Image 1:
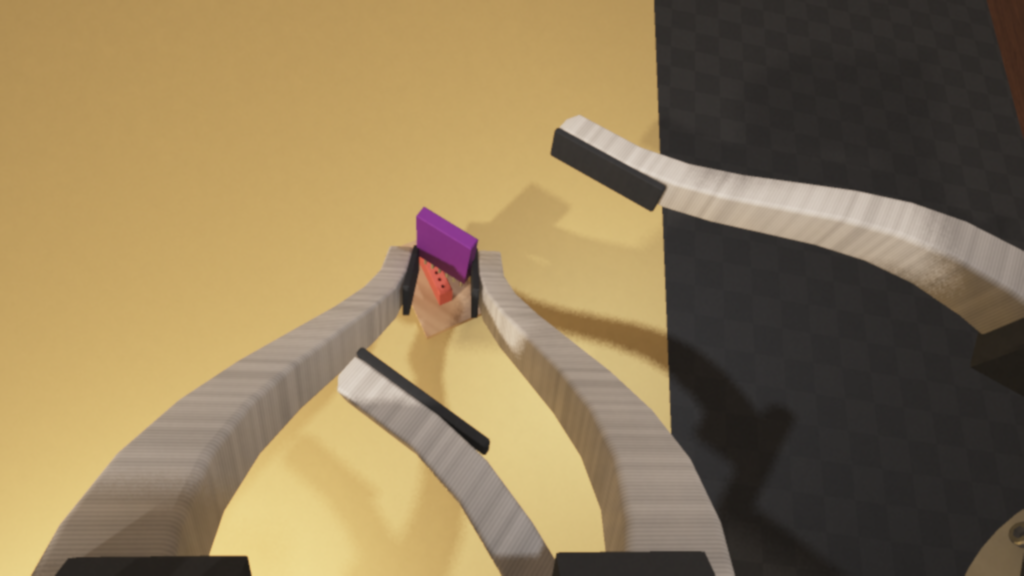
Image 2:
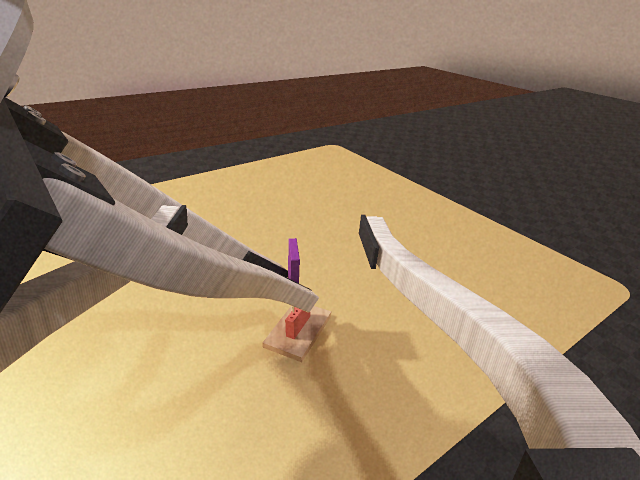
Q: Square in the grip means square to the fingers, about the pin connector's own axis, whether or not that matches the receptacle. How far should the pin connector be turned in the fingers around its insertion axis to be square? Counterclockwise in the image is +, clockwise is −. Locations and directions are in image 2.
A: 30°
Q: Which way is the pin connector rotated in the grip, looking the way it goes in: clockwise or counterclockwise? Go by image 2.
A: clockwise
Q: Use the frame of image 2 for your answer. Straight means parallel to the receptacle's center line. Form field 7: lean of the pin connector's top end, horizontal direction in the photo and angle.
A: Right, 3°
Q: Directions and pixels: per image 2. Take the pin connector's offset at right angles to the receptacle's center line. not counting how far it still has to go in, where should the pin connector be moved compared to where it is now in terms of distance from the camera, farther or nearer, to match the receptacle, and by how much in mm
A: farther, 5.1 mm
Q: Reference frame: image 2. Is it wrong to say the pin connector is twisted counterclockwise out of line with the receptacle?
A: No
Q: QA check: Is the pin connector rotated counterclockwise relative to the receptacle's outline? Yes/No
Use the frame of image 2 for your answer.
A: Yes
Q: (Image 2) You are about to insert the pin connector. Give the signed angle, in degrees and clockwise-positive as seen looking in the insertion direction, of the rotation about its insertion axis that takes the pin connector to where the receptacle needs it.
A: +32°
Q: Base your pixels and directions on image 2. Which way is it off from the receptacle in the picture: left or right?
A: Left
